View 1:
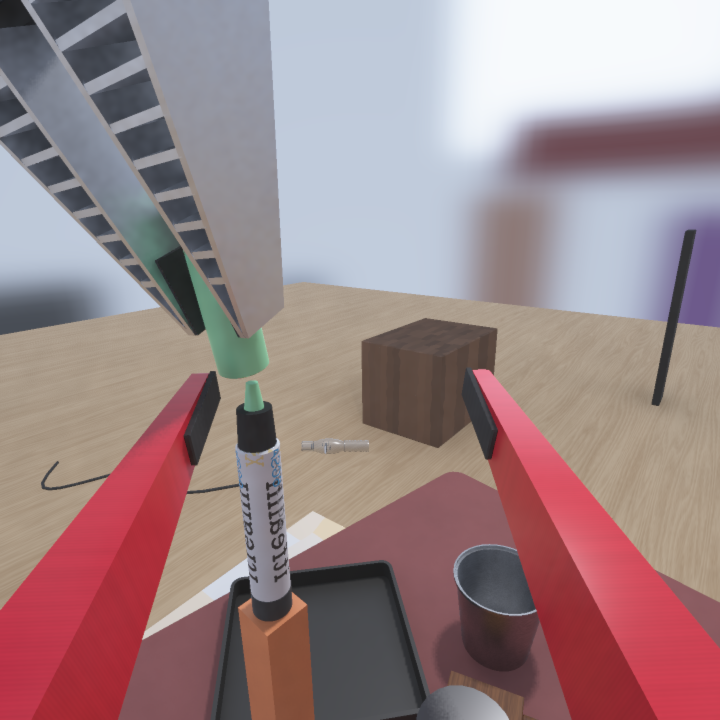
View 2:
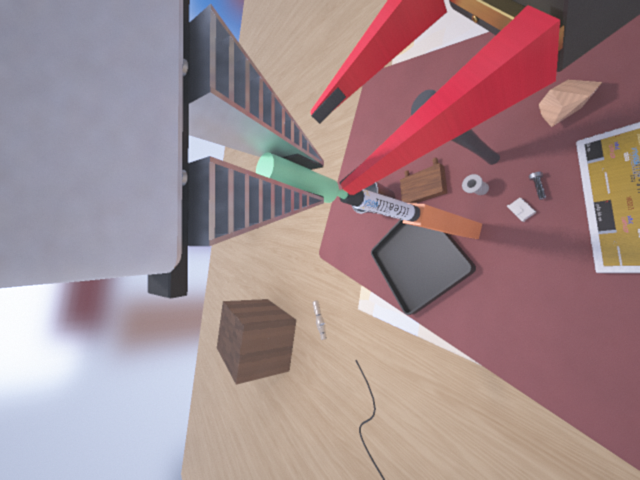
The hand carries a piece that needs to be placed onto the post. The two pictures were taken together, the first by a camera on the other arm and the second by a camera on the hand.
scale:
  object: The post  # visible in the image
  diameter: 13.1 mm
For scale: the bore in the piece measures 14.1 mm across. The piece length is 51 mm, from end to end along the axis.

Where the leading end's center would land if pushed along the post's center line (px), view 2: [336, 193]
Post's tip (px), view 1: [251, 382]
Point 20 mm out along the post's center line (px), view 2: [310, 184]
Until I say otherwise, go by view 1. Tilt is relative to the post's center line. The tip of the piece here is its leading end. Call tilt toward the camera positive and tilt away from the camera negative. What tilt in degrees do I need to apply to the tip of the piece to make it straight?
+7°
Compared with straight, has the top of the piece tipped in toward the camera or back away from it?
It has tipped 7 degrees in toward the camera.
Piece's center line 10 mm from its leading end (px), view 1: [236, 338]
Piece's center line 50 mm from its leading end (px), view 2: [265, 168]
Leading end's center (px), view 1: [244, 366]
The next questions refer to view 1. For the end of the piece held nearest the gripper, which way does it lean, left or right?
left
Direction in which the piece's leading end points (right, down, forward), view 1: [0.12, 0.89, 0.44]
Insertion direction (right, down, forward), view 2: [0.79, 0.10, 0.61]
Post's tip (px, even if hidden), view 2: [334, 191]
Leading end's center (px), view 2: [329, 191]
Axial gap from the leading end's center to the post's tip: 5.6 mm
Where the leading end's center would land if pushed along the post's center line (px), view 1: [245, 383]
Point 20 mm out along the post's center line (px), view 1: [246, 322]
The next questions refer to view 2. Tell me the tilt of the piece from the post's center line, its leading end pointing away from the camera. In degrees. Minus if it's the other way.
10
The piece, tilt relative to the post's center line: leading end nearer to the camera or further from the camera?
Further
